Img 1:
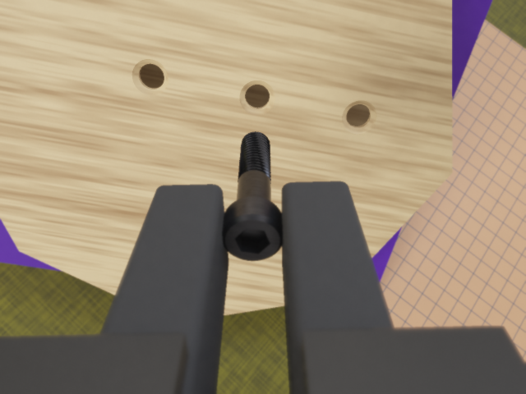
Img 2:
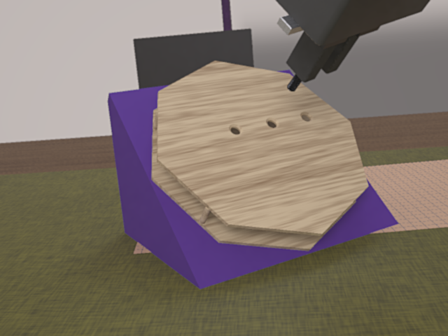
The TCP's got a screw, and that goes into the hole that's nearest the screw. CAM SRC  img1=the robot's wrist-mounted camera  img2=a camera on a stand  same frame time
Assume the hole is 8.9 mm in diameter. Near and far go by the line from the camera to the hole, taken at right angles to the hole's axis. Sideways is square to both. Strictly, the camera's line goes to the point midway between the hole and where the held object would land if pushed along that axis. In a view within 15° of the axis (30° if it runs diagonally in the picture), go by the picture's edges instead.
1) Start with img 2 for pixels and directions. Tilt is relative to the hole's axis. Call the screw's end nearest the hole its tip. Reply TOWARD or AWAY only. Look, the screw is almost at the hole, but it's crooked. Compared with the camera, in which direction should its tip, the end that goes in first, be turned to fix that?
TOWARD

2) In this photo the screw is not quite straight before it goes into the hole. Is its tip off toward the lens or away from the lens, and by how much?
Away from the lens, 3.9°

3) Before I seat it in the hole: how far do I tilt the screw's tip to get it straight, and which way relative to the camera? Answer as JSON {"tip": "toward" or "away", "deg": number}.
{"tip": "toward", "deg": 3.9}

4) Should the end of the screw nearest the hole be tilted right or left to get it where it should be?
right

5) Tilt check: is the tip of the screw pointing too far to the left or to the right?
left

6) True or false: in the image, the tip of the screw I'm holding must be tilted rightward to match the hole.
True
